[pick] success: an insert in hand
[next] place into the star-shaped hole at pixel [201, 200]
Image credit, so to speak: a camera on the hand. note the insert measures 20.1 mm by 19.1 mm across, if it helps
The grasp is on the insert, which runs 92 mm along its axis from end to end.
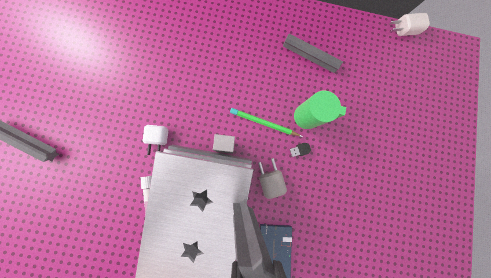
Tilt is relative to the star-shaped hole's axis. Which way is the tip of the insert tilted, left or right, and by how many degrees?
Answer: Left, 2 degrees
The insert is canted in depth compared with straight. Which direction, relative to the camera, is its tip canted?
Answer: Away from the camera
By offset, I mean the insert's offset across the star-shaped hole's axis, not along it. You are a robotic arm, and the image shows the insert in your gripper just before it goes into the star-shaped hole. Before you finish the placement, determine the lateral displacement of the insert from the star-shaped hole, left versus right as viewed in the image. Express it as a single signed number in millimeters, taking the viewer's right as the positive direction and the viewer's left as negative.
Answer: +40.0 mm
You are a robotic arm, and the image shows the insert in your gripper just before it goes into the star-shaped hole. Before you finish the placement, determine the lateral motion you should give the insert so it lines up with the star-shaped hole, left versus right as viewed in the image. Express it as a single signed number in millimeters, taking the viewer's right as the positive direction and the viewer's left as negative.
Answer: -40.0 mm
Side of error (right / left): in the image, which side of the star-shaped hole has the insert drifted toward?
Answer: Right
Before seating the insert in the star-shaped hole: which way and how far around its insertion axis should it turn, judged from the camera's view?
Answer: clockwise 11°
